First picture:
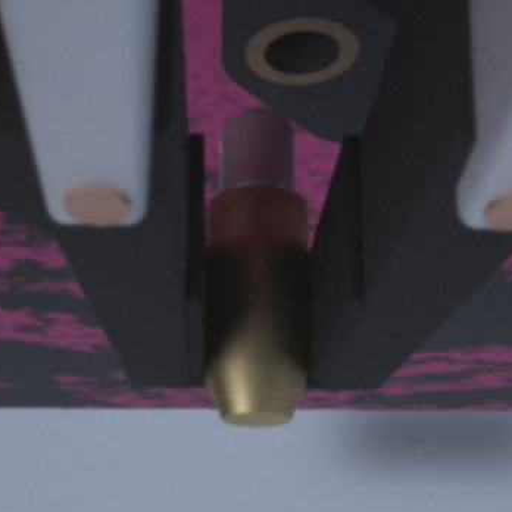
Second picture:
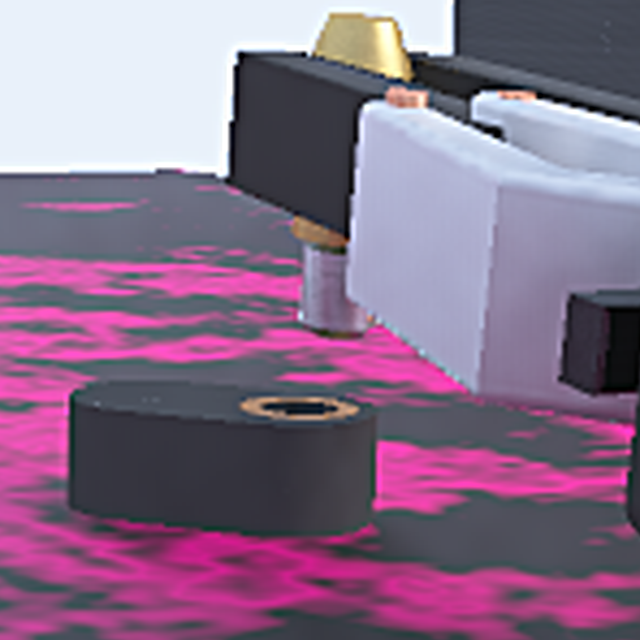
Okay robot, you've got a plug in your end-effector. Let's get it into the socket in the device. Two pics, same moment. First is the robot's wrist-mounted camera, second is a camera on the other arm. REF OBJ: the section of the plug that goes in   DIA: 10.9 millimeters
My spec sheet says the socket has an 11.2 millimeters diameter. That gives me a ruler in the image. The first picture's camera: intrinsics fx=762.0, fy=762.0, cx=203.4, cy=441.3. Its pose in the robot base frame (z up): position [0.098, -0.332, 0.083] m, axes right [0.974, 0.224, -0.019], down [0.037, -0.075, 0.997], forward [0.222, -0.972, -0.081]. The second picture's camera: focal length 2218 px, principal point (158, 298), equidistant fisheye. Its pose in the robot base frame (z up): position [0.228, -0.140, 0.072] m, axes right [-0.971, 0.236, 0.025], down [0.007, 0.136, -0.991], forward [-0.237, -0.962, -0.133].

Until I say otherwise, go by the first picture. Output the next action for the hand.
Swing the plug's back end 6.1° further from the camera, pivoting on its tip. Shift the plug 6.5 mm to the right and 0.7 mm nearer to the camera. Then push it straight in.
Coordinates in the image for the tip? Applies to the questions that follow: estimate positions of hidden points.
(257, 123)
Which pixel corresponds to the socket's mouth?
(301, 53)
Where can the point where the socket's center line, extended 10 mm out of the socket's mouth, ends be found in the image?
(301, 118)
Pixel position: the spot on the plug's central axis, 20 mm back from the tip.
(256, 249)
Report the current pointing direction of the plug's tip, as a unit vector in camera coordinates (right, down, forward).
[0.02, -0.98, 0.19]
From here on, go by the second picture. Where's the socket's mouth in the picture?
(299, 407)
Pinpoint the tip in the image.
(335, 332)
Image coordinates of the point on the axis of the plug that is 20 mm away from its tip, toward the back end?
(348, 194)
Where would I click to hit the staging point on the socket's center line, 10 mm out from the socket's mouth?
(301, 337)
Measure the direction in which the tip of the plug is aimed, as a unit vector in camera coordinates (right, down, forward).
[-0.07, 0.97, 0.23]
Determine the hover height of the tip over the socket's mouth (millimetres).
10.3 mm
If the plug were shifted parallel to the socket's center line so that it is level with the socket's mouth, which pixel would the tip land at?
(333, 403)
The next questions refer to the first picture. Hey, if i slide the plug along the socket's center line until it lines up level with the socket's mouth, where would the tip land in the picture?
(258, 57)
